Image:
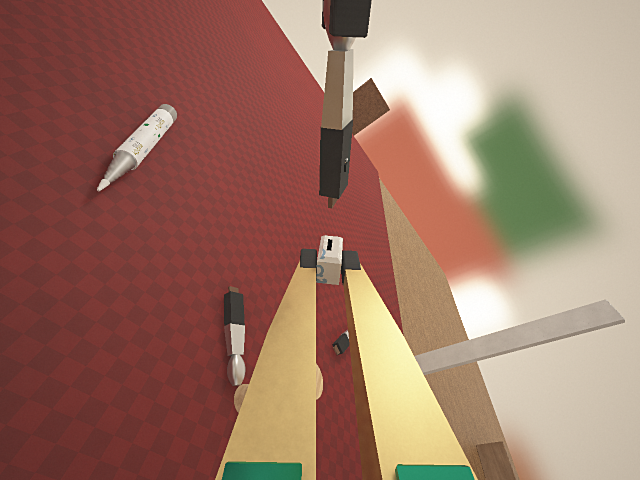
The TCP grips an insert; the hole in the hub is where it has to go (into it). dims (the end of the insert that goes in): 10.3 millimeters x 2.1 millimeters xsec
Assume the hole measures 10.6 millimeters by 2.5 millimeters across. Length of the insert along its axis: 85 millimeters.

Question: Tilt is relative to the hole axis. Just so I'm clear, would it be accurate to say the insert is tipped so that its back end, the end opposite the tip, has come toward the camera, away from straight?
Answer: Yes

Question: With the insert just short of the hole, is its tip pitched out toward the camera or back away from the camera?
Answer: Back away from the camera

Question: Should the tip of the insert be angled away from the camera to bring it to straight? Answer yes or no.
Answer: no

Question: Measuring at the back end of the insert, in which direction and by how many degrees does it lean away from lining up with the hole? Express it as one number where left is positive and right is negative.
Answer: +2°

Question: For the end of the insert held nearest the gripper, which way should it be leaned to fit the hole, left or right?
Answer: right

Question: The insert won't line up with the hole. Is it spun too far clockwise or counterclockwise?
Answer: It's spun 14° too far clockwise.

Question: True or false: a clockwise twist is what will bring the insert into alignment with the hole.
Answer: False

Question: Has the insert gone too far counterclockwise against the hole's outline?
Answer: No

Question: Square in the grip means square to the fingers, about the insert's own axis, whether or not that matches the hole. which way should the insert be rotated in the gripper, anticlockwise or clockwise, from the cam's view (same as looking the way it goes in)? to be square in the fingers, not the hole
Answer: anticlockwise

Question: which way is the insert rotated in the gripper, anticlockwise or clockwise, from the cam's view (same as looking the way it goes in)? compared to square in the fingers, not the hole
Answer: clockwise
